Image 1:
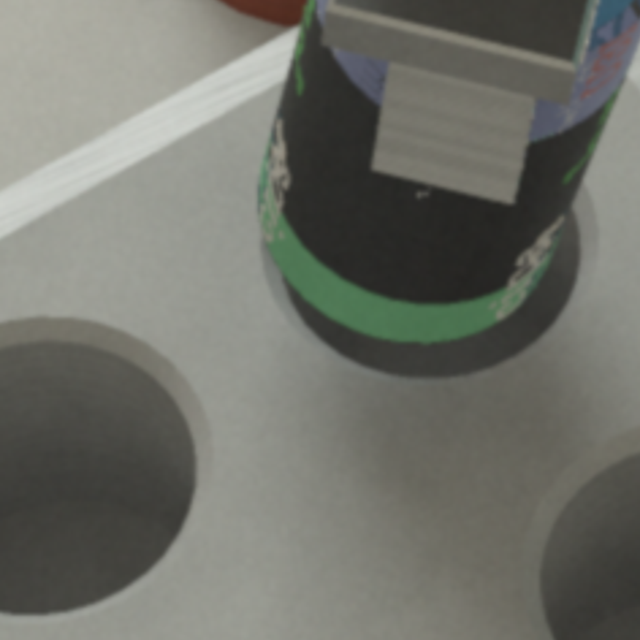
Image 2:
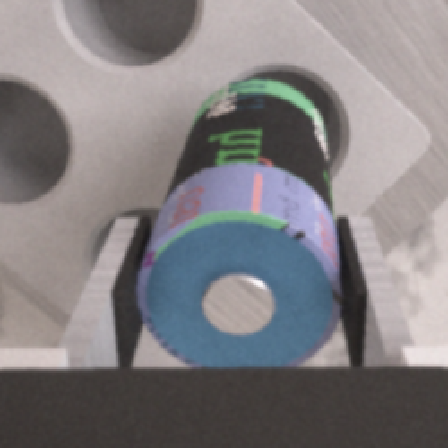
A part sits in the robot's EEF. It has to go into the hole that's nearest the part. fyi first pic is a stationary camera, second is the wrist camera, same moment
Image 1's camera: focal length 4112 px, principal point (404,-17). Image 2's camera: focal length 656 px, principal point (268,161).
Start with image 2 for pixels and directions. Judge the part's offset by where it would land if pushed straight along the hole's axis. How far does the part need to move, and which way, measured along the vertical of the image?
1.2 mm toward the bottom
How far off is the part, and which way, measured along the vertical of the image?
1.2 mm toward the top
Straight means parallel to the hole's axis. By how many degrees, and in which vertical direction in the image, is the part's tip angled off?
11° up
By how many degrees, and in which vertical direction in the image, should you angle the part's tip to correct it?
11° down
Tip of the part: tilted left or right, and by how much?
Right by 2°
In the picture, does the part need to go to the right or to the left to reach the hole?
It needs to go to the right.
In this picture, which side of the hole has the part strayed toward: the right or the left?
It has strayed toward the left.
